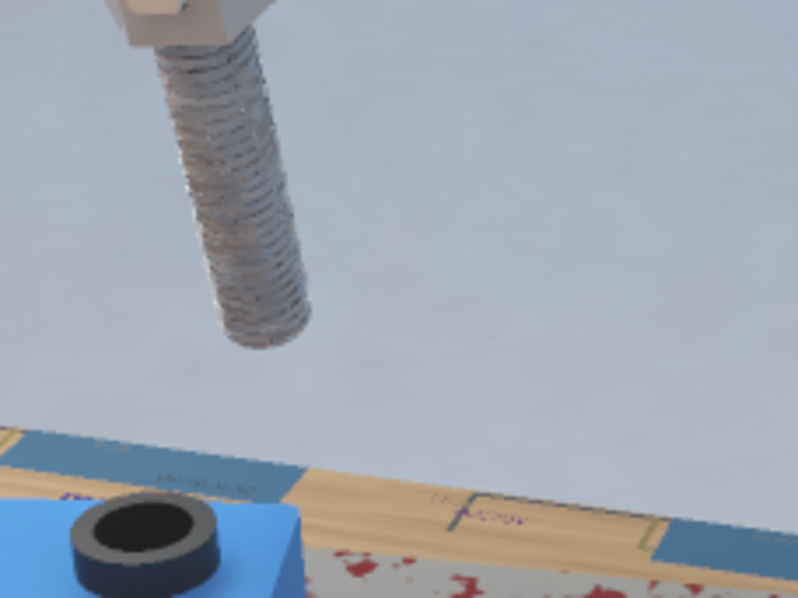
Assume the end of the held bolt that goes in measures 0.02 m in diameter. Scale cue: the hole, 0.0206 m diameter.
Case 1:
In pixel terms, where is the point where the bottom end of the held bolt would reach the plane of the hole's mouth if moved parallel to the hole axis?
(276, 439)
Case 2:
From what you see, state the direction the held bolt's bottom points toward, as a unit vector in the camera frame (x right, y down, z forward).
[0.16, 0.68, 0.71]
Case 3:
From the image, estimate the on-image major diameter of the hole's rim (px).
101
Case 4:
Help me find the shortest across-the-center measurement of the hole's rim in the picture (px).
49
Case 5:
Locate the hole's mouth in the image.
(143, 526)
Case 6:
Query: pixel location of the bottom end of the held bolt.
(266, 317)
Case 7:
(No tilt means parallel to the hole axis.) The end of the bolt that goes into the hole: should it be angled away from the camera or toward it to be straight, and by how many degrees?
Toward the camera, 20.9°
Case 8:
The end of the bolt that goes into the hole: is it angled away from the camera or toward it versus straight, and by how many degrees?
Away from the camera, 20.9°
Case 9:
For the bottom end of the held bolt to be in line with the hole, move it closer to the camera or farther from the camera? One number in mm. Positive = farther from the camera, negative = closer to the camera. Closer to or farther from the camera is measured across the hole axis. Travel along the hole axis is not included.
-32.7
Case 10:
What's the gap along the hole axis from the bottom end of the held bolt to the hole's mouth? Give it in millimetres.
28.8 mm
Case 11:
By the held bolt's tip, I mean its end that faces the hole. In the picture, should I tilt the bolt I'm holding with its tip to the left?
Yes
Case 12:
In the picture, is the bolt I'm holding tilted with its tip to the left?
No
